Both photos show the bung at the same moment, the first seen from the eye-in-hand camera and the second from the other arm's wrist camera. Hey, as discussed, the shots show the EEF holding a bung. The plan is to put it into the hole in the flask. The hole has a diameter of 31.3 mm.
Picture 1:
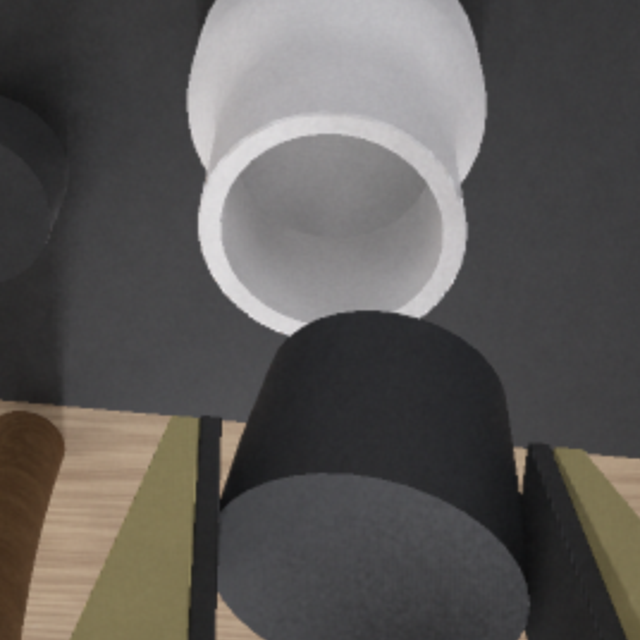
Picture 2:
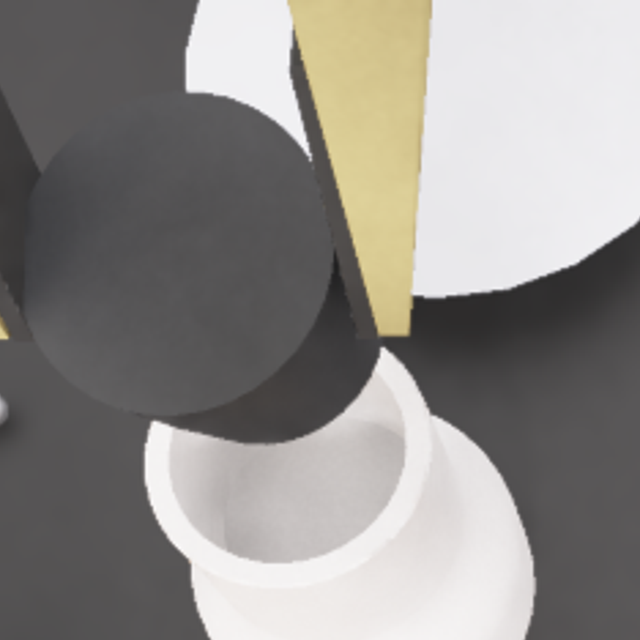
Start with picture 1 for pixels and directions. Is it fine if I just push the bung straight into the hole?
No. Swing the bung's rear end 6 degrees right and 10 degrees closer to the camera, pivoting on its leading end. Move the bung 0.69 cm left and 0.08 cm closer to the camera. Then slide it straight in.
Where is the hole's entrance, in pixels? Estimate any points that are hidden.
[330, 232]
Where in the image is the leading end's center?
[385, 398]
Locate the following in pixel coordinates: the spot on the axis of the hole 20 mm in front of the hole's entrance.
[327, 313]
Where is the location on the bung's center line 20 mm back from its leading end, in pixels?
[367, 543]
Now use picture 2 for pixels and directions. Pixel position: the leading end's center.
[266, 323]
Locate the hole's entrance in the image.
[287, 450]
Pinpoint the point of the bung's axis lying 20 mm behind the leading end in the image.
[193, 267]
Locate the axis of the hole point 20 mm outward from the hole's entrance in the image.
[244, 384]
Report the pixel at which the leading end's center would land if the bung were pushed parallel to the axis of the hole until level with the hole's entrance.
[340, 449]
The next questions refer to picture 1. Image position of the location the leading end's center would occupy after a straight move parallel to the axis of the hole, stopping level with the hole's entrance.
[379, 239]
